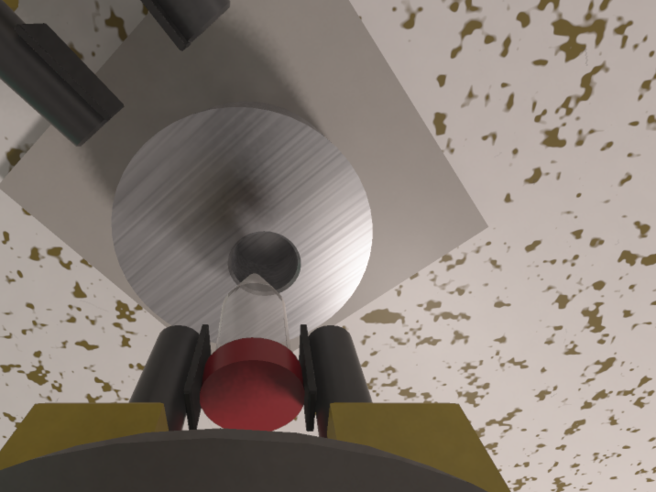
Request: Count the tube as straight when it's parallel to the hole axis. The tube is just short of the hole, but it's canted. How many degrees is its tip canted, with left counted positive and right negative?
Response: +2°
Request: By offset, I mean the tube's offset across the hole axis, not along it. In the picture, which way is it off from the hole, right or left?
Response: left
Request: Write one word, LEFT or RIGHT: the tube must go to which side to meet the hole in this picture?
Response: RIGHT
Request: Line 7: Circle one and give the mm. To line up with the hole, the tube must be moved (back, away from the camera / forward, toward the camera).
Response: Forward, toward the camera, 5.8 mm
